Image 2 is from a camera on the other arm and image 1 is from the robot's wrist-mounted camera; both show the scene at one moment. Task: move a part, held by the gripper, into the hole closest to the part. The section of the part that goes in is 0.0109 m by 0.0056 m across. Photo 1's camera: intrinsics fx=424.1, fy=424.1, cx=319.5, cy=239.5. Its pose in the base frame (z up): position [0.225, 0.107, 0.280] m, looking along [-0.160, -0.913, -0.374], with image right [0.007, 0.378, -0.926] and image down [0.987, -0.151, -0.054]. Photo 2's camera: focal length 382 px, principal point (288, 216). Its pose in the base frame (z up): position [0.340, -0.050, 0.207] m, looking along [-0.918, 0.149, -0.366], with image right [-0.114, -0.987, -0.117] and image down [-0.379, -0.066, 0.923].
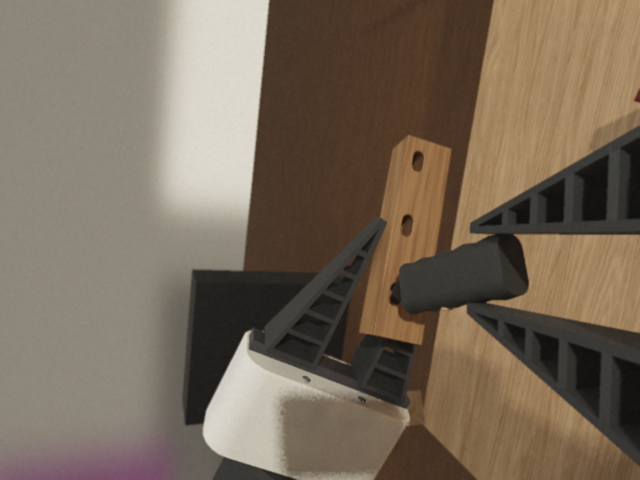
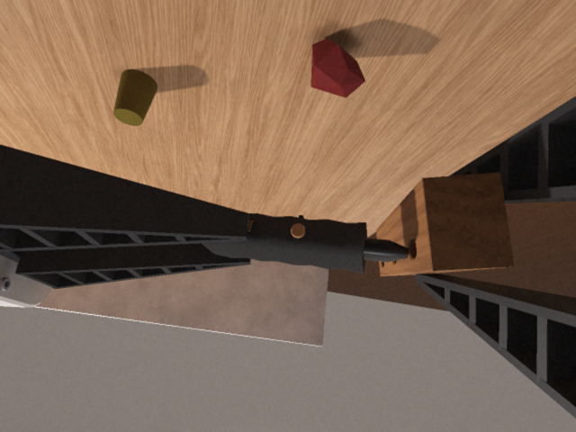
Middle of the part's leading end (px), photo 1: (394, 292)
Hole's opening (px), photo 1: (395, 294)
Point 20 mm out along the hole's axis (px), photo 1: (414, 292)
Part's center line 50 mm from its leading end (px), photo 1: (470, 274)
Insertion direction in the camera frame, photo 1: [-0.24, 0.16, 0.96]
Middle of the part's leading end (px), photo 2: (408, 253)
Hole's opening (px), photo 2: (412, 248)
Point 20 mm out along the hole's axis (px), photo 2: (349, 251)
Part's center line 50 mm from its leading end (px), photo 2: (262, 238)
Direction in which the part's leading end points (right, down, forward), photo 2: [0.96, 0.08, -0.26]
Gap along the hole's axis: 1.3 mm
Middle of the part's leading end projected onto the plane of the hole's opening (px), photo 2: (412, 253)
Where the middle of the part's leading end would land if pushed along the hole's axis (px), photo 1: (393, 292)
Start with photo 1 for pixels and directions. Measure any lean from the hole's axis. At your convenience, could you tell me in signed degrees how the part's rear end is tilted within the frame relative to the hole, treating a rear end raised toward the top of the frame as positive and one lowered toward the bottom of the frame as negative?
+5°
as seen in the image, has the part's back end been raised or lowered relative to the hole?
it's been raised.
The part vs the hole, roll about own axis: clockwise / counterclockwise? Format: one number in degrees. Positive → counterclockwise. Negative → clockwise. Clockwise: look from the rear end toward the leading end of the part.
+14
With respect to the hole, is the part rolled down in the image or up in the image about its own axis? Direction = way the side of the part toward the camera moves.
Down
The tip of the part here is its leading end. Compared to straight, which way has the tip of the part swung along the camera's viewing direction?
Toward the camera
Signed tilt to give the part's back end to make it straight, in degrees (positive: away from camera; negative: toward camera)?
-12°
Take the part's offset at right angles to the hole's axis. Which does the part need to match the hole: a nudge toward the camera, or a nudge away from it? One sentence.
It needs a nudge away from the camera.
